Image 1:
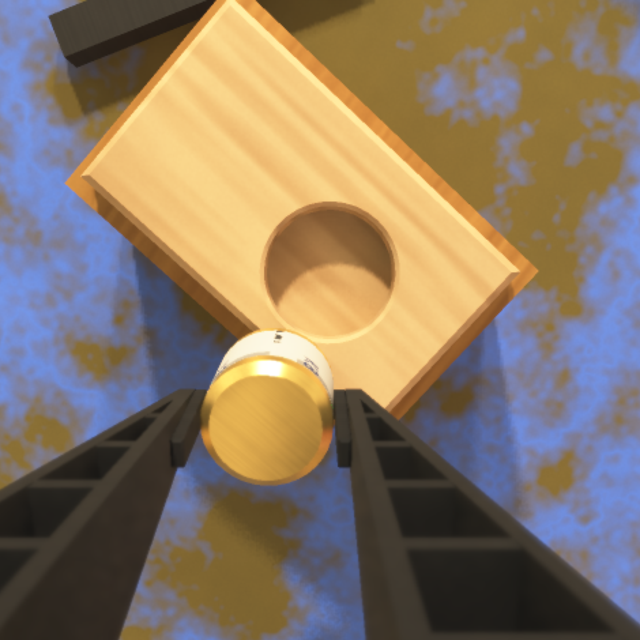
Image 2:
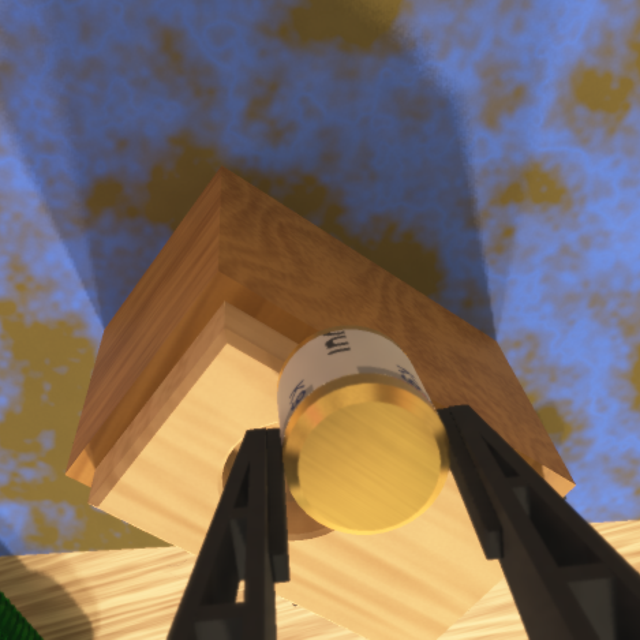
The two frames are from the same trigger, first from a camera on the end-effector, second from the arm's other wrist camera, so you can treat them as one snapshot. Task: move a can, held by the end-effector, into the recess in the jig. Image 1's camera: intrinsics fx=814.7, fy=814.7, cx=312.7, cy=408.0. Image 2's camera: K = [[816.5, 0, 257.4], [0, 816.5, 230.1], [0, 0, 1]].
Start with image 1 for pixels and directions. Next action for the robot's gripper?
Tilt the can's back end 11° toward the top of the picture, pivoting on its leading end. Move the can 11.7 mm to the right and 23.6 mm toward the top of the picture. Then guide it straight in.
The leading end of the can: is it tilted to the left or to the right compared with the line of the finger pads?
Right
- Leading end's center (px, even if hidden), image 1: (276, 381)
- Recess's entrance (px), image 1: (329, 273)
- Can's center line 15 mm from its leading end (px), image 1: (271, 404)
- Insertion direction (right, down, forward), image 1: [0.01, -0.15, 0.99]
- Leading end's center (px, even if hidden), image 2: (345, 386)
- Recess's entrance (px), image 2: (294, 482)
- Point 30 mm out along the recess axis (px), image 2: (307, 607)
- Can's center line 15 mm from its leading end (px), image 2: (356, 424)
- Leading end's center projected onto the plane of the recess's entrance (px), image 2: (343, 377)
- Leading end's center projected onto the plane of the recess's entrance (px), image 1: (277, 380)
